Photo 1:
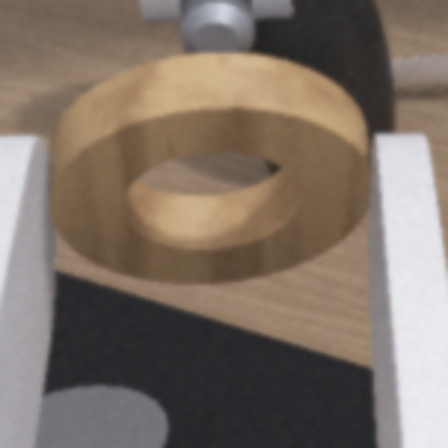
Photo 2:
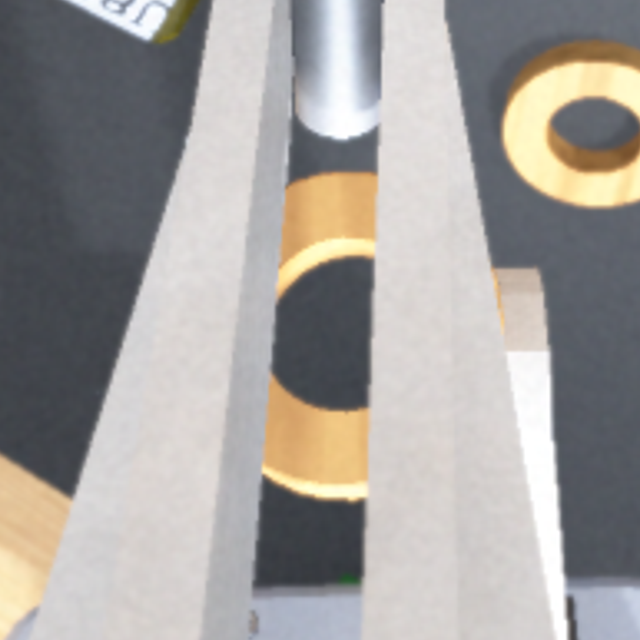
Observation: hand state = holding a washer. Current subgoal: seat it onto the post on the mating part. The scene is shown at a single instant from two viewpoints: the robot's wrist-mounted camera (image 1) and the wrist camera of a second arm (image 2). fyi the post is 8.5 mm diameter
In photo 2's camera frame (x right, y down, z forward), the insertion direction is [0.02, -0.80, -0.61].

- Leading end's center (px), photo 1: [208, 148]
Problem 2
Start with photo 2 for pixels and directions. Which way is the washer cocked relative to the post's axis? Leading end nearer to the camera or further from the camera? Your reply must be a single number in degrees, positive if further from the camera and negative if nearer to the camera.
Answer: -25.0
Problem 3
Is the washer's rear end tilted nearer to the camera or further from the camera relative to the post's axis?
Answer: Further
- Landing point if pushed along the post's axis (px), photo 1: [214, 28]
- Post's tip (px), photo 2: [341, 116]
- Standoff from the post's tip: 27.2 mm
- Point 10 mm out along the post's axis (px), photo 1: [214, 83]
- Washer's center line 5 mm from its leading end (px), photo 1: [211, 190]
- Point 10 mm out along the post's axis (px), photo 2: [343, 191]
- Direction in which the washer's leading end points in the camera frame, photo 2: [-0.04, -0.46, -0.89]
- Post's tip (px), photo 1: [216, 42]
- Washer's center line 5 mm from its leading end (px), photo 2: [349, 334]
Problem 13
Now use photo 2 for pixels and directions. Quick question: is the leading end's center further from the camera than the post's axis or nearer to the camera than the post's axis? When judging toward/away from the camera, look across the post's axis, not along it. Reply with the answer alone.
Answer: Nearer
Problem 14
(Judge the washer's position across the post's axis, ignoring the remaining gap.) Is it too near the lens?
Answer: Yes
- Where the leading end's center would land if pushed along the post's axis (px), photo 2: [340, 130]
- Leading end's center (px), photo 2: [345, 323]
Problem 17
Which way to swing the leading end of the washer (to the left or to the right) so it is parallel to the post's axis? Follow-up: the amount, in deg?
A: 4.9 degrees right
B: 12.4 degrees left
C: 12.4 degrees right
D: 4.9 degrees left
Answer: A
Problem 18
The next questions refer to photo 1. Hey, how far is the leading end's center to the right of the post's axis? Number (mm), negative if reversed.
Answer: -0.2
